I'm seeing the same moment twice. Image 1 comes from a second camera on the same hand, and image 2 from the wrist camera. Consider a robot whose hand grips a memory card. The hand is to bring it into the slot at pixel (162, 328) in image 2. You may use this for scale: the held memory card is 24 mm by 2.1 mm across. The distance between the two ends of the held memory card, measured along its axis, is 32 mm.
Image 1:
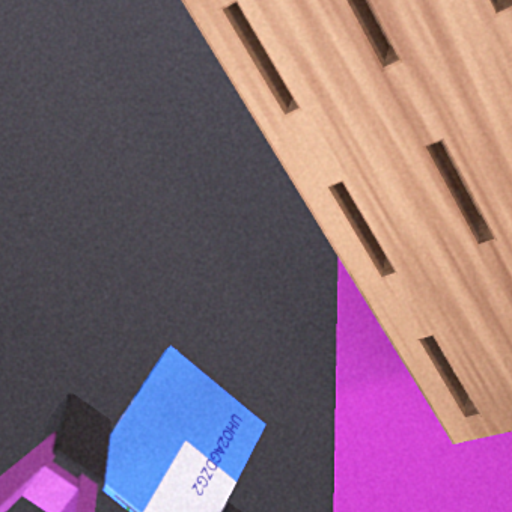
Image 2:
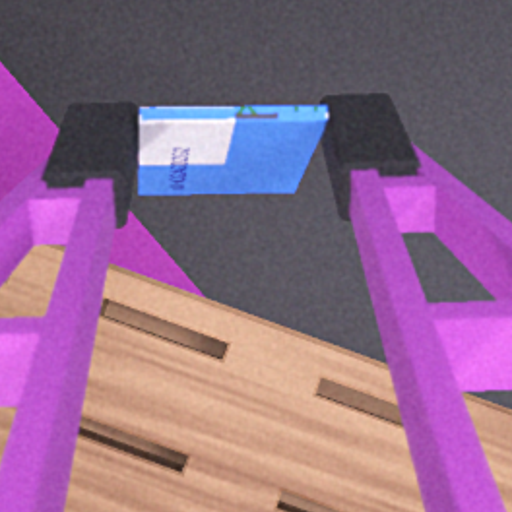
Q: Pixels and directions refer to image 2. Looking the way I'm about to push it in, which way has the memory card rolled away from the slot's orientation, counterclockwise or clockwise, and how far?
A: Counterclockwise, 22°.
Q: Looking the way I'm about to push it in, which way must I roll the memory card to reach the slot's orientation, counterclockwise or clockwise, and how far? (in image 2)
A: Clockwise, 22°.
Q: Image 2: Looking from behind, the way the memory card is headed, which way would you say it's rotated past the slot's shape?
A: Counterclockwise.
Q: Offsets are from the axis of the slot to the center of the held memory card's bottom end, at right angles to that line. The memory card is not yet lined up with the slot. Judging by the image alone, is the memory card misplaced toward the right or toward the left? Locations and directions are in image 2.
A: Toward the right
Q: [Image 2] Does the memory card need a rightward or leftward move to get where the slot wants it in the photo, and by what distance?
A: Leftward, 10.2 mm
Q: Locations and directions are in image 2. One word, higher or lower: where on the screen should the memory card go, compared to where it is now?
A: lower
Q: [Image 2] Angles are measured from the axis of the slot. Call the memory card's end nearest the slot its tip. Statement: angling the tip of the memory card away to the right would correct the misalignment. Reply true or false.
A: true
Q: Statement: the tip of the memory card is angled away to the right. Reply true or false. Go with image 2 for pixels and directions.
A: false
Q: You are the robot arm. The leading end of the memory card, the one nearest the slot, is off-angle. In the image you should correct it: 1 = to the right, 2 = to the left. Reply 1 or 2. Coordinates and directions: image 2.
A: 1
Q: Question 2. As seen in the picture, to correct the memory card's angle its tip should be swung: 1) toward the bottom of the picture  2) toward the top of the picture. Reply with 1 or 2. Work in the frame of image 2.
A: 2
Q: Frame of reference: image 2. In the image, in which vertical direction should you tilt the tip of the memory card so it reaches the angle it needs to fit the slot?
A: Up
